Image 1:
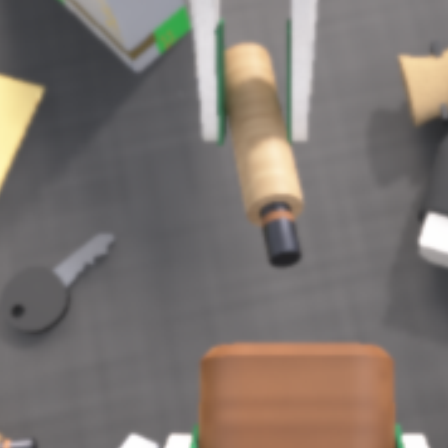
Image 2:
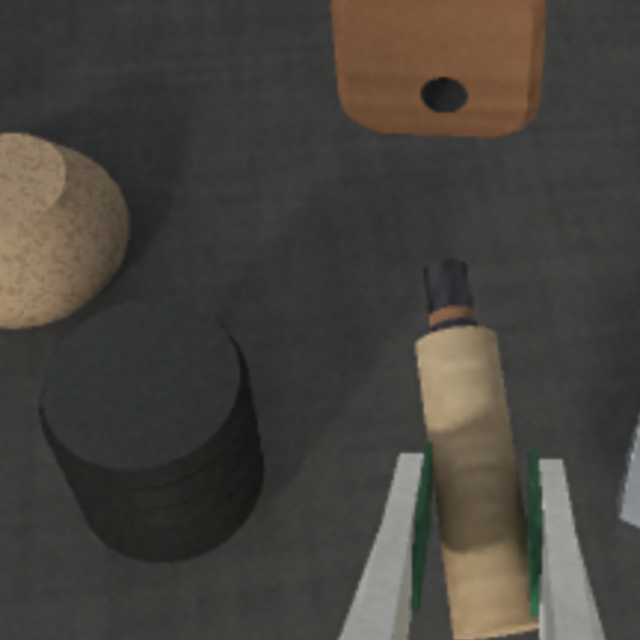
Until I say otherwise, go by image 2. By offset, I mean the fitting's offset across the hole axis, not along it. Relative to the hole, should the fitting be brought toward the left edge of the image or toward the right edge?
It should be brought toward the left edge.

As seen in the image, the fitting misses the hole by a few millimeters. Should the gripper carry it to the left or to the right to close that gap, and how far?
To the left, 1.7 mm

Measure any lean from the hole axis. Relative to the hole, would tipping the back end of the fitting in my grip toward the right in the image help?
No

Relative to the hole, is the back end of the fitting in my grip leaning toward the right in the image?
Yes

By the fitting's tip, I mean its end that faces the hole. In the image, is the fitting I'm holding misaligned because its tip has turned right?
No

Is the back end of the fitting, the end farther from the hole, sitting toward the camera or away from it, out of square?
Away from it

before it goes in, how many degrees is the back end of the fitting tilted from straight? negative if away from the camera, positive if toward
-17°

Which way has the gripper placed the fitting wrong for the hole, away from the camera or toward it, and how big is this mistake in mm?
Away from the camera, 11.7 mm.

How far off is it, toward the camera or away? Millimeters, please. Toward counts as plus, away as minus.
-11.7 mm

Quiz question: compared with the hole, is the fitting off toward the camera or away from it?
Away from it
